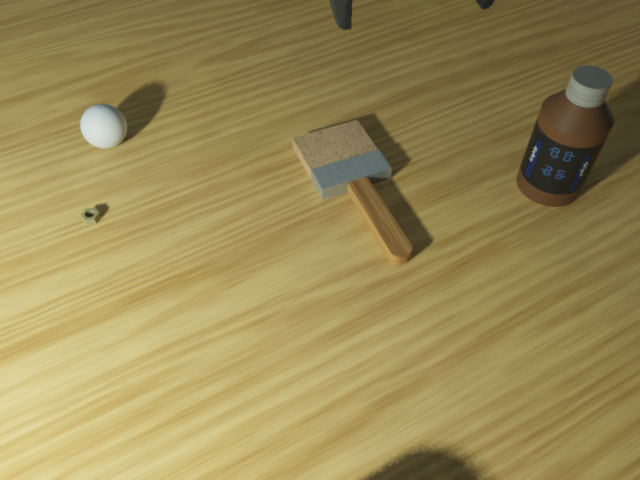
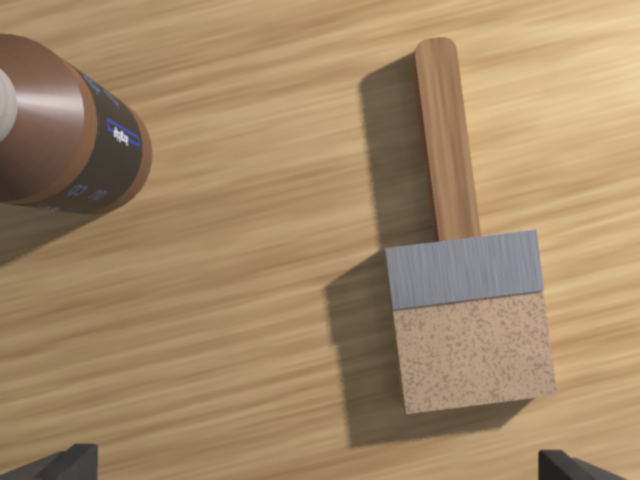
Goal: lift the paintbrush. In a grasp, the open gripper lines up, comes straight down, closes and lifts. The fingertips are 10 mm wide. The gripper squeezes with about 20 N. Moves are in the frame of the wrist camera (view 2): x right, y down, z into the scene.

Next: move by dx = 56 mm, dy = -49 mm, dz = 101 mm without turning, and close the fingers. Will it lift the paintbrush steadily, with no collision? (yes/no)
no

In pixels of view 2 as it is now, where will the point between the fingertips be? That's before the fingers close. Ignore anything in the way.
(455, 259)

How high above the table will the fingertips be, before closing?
20 mm

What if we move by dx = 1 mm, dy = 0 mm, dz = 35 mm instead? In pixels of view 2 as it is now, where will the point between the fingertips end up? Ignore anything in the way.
(321, 427)

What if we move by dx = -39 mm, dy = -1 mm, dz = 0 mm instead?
(156, 467)

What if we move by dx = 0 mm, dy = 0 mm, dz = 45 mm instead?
(318, 417)
